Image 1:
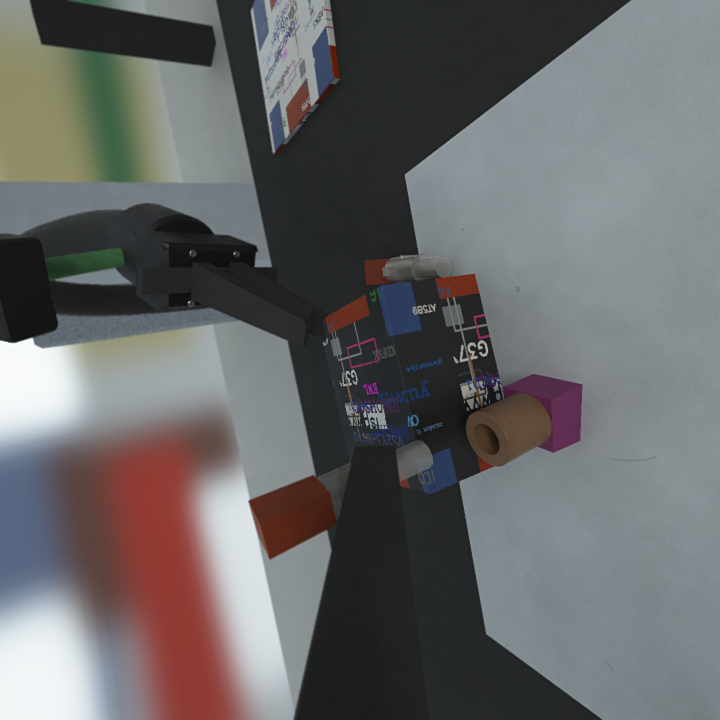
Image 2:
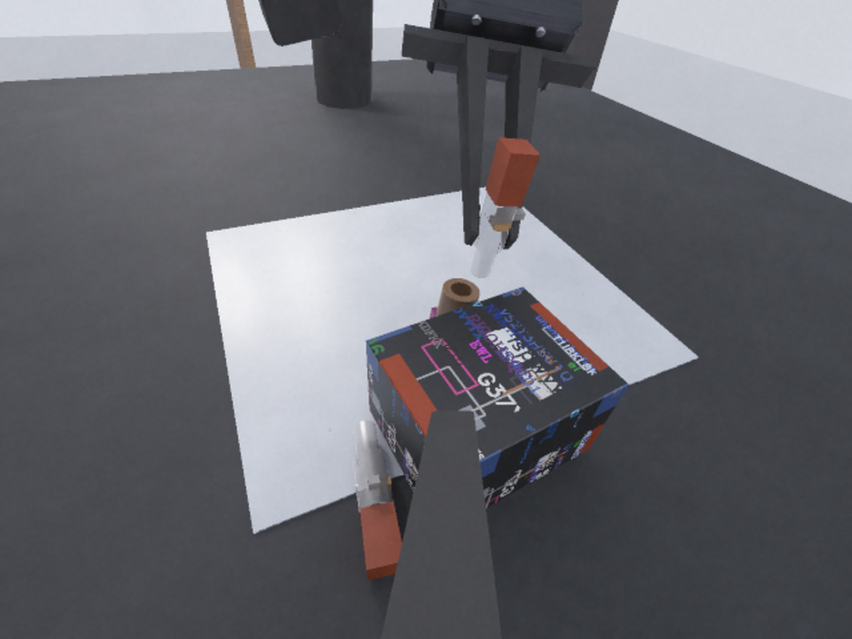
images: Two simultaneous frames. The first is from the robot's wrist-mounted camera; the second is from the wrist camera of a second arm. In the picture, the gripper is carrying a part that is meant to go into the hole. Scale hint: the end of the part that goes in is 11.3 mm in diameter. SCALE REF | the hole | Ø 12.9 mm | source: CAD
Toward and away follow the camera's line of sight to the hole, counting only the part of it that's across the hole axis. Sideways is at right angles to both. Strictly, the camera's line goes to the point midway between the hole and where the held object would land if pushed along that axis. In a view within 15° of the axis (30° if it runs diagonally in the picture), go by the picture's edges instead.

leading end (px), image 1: (424, 453)
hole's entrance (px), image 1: (486, 439)
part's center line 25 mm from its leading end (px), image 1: (370, 478)
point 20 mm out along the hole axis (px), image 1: (447, 458)
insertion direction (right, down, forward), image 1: [0.86, -0.28, 0.43]
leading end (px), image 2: (479, 272)
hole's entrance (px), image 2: (461, 289)
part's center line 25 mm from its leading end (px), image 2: (492, 232)
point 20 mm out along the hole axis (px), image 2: (469, 261)
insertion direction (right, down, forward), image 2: [-0.16, 0.73, 0.67]
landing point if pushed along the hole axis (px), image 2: (470, 302)
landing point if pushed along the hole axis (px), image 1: (464, 434)
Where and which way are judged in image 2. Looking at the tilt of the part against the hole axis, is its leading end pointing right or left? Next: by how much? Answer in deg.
1 degree left
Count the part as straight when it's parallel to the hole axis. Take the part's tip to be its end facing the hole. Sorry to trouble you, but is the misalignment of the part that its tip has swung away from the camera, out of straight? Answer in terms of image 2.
Yes
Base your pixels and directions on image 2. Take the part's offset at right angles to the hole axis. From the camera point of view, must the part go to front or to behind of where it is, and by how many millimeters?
To behind, 9.9 mm
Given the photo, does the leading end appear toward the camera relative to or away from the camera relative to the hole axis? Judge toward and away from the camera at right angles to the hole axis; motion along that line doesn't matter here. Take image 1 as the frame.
away
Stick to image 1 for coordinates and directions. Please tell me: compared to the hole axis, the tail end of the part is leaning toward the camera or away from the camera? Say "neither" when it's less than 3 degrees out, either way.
neither
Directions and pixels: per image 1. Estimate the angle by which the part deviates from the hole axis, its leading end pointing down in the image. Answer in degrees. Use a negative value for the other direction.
1
